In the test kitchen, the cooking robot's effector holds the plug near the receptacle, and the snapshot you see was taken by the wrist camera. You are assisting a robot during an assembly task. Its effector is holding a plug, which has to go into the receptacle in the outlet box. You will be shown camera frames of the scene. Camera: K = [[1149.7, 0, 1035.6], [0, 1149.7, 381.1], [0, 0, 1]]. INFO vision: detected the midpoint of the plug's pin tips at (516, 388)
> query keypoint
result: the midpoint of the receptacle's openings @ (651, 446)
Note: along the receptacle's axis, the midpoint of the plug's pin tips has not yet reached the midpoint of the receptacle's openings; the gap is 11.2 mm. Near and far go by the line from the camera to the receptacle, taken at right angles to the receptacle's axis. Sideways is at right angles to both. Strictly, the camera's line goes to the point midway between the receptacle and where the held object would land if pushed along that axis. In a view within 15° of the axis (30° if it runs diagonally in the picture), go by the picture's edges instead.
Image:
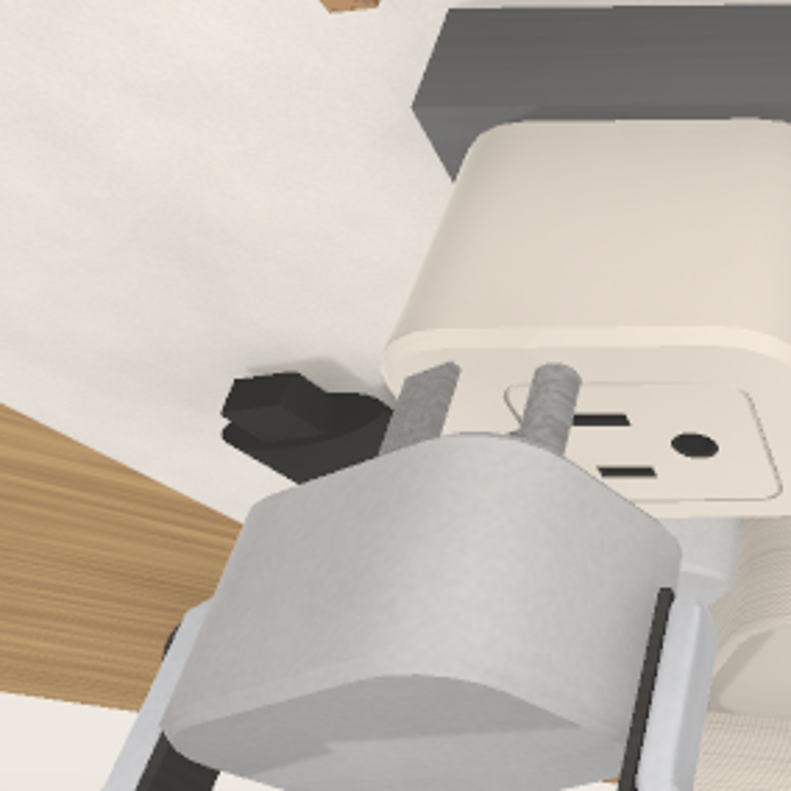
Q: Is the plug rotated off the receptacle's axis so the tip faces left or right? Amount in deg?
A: 2.1 degrees left
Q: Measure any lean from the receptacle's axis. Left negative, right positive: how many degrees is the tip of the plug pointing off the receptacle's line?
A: -2.1°
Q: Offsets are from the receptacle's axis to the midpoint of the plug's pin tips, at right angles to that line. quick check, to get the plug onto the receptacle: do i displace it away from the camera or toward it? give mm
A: away from the camera, 23.6 mm
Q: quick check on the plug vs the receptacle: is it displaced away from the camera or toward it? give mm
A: toward the camera, 23.6 mm
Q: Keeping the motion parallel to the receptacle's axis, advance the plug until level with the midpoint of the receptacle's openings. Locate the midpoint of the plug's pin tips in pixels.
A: (542, 310)
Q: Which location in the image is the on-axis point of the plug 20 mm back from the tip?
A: (471, 551)
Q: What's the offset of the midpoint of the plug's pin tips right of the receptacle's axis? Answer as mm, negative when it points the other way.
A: -16.5
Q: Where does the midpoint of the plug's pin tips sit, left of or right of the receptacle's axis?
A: Left
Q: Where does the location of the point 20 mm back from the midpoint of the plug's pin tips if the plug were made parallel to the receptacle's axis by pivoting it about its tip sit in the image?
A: (462, 552)
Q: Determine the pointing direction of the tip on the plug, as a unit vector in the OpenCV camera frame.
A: [-0.05, -0.80, 0.60]
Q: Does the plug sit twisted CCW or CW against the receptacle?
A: It sits twisted 23.3° CCW.
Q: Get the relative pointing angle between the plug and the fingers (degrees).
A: 2.4
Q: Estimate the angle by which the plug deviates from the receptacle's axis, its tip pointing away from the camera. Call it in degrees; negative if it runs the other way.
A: 1.3
